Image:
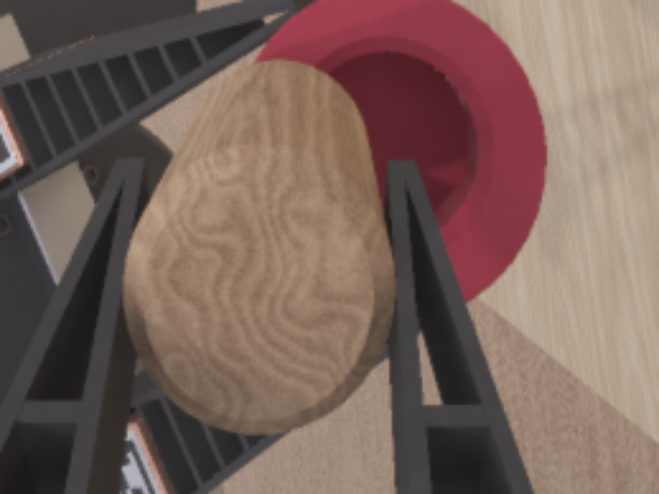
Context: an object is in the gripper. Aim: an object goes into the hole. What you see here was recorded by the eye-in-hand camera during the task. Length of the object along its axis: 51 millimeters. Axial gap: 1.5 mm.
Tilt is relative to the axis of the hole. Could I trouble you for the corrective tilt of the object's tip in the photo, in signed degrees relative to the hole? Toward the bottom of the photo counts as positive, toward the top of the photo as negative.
+7°
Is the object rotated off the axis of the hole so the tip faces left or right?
left
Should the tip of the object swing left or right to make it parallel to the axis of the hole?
right
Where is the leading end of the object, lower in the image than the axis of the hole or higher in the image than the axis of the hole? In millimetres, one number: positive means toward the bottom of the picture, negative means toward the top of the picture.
0
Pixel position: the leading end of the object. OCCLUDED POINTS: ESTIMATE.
(278, 150)
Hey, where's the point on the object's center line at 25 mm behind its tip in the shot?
(270, 205)
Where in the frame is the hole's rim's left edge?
(296, 146)
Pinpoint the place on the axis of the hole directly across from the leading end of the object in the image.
(387, 148)
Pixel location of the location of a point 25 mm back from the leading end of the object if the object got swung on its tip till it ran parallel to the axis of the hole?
(259, 175)
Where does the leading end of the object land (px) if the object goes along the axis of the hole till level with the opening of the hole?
(279, 149)
